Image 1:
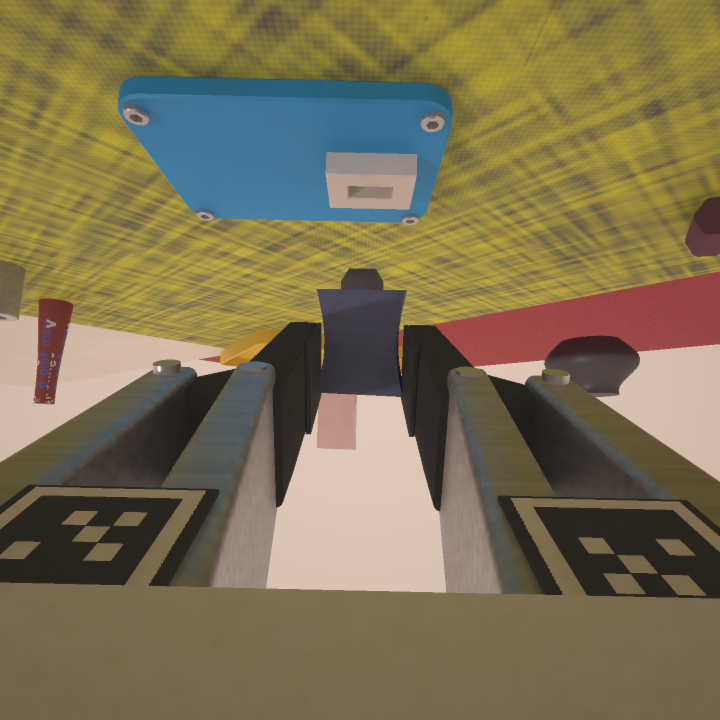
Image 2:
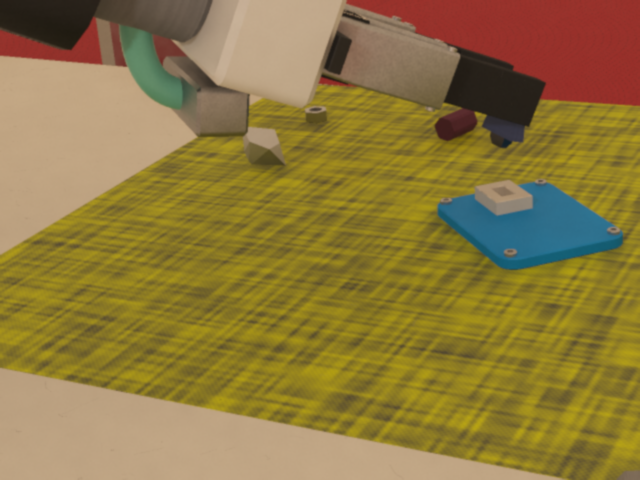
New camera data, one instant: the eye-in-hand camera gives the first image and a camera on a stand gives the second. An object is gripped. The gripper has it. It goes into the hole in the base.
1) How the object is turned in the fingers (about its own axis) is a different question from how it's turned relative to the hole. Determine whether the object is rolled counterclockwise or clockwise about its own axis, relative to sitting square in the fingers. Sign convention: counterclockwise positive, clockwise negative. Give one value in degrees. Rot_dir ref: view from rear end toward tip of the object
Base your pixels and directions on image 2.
9

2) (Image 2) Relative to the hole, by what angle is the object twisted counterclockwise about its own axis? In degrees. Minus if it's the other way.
9

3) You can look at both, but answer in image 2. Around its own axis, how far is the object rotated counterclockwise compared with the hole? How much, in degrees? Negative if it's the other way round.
9

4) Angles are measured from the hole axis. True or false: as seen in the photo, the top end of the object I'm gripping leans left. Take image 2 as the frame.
False

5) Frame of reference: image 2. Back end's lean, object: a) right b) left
a

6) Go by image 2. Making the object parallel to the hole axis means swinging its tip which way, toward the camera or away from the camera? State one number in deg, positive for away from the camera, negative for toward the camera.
8

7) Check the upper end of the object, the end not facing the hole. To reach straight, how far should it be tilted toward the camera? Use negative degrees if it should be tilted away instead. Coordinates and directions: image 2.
8°

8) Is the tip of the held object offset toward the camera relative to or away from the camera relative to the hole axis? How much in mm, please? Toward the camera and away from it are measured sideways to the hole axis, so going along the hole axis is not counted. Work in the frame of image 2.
Toward, 3 mm

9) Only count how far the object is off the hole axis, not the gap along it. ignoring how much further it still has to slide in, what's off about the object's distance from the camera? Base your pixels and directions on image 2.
it's too close
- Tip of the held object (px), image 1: x=362, y=268
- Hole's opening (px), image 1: x=370, y=193
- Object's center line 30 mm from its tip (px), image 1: x=361, y=372
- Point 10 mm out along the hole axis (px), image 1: x=369, y=225
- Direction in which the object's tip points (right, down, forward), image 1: [0.02, -0.99, -0.16]
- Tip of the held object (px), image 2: x=498, y=146
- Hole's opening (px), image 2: x=503, y=190
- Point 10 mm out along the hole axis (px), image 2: x=502, y=171
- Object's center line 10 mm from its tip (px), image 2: x=504, y=126
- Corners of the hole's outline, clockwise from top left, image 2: x=491, y=187, x=503, y=185, x=515, y=193, x=502, y=196
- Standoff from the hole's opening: 24 mm
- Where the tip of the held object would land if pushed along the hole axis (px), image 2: x=500, y=192
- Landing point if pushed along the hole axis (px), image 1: x=364, y=189

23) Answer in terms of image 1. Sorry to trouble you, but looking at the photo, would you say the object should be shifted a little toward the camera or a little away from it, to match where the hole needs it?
away

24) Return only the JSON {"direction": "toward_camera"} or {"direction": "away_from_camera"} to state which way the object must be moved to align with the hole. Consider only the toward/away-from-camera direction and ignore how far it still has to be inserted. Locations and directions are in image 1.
{"direction": "away_from_camera"}

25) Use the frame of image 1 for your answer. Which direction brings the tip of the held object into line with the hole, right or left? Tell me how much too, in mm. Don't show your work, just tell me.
Right, 2 mm

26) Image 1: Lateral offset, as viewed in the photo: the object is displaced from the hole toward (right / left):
Left
